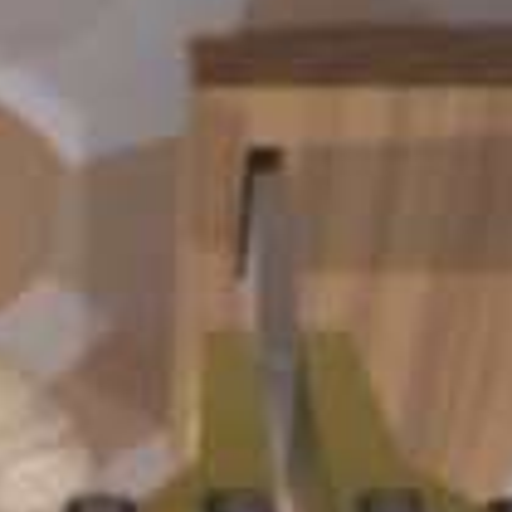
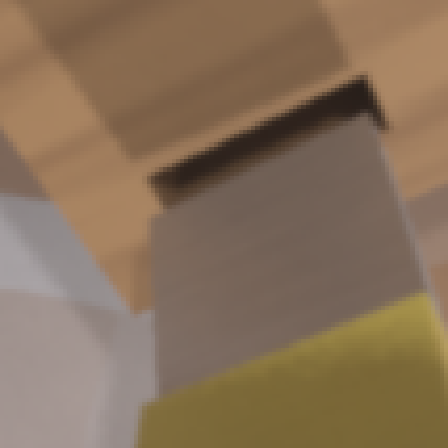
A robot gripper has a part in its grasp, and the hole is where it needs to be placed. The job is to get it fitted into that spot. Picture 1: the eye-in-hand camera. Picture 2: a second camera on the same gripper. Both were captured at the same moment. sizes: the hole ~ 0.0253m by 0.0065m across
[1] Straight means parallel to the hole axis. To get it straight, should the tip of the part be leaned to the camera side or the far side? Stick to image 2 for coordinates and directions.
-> Lean it 4° to the far side.
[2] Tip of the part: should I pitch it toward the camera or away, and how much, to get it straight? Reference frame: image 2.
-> Away, 4°
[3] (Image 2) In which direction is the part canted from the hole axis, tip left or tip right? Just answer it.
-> left
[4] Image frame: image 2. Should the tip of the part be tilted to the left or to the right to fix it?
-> The tip should be tilted to the right.
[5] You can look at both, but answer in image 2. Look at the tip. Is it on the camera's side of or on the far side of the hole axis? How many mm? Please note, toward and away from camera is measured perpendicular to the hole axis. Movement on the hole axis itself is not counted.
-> 0.0 mm
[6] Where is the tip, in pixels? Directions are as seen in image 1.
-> [266, 236]
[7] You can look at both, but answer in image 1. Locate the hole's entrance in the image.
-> [261, 214]
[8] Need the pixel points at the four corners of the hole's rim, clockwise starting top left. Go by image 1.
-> [247, 146], [288, 146], [274, 278], [235, 278]
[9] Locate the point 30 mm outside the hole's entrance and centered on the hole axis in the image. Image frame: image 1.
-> [285, 327]
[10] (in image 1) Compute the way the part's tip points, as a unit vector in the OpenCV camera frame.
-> [0.11, -0.61, 0.79]
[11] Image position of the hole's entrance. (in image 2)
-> [264, 154]
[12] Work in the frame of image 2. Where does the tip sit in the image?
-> [266, 185]
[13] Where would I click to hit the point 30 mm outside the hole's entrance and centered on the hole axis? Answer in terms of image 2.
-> [275, 326]
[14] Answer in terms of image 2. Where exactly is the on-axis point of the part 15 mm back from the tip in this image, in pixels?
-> [283, 279]
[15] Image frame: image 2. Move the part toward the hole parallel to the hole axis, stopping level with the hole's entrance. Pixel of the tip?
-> [264, 154]
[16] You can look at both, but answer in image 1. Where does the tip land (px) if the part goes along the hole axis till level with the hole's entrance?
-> [261, 214]
